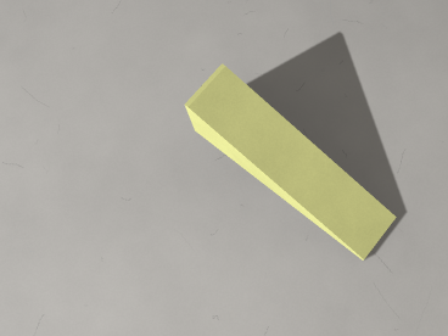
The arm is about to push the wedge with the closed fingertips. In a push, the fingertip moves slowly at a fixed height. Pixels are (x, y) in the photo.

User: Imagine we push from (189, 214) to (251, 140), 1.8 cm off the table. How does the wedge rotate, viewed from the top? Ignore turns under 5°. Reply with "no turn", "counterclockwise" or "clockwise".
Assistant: clockwise
